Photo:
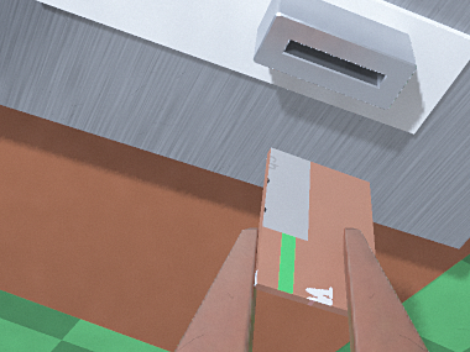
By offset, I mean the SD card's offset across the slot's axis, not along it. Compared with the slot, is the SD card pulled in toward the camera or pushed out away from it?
Pushed out
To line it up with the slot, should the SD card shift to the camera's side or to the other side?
the camera's side
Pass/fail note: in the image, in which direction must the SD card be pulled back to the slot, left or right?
Right
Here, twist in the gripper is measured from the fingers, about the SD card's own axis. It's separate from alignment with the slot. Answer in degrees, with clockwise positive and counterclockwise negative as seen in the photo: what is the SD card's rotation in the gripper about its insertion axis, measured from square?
+25°
